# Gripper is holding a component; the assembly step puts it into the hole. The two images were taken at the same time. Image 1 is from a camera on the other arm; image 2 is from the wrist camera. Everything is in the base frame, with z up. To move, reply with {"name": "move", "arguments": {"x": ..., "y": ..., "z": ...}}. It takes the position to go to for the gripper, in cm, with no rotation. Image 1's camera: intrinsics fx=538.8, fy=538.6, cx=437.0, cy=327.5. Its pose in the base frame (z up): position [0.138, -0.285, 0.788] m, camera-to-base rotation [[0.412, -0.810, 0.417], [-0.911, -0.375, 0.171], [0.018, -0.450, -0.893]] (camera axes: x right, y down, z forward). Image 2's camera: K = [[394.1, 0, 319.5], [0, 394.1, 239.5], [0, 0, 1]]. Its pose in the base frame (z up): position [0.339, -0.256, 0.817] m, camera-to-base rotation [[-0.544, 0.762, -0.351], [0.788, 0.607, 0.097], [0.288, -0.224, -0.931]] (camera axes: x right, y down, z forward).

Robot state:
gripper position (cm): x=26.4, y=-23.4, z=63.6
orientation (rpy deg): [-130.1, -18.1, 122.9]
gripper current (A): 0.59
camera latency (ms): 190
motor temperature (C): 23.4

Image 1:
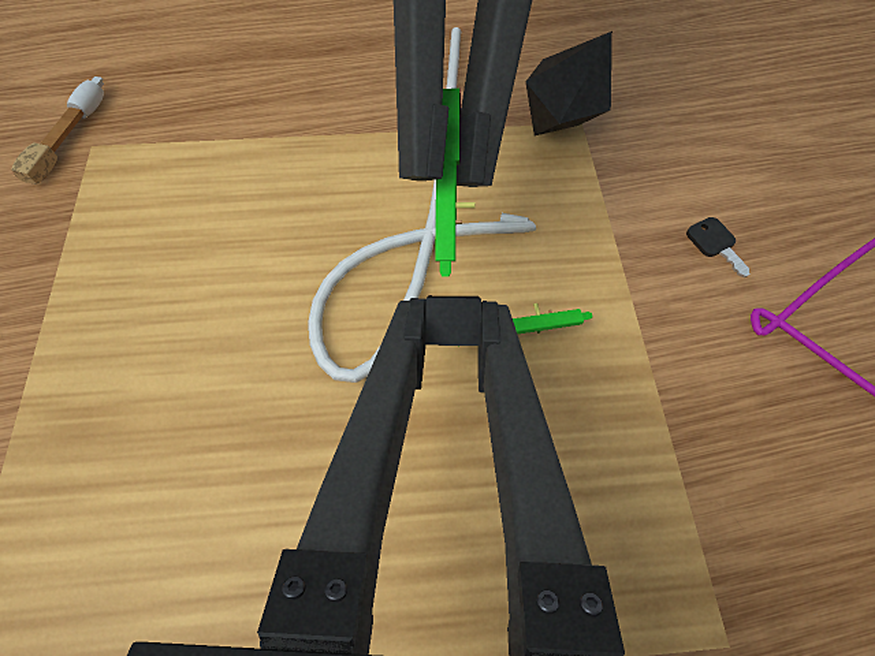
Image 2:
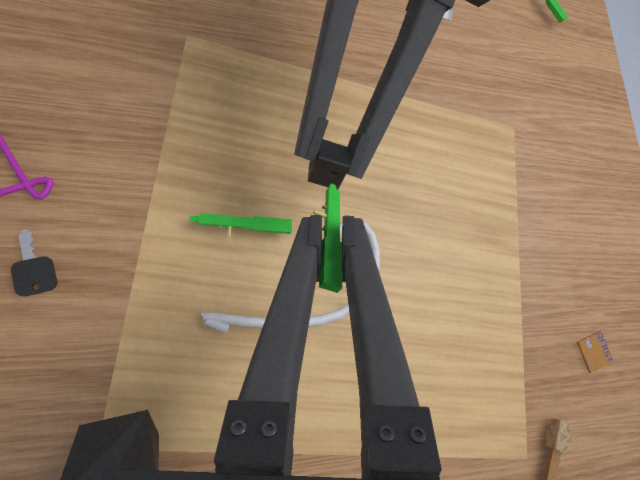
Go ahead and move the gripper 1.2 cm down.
{"name": "move", "arguments": {"x": 26.4, "y": -23.4, "z": 62.4}}
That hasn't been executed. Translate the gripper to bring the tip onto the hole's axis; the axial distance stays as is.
{"name": "move", "arguments": {"x": 26.3, "y": -23.4, "z": 63.8}}
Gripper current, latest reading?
0.59 A
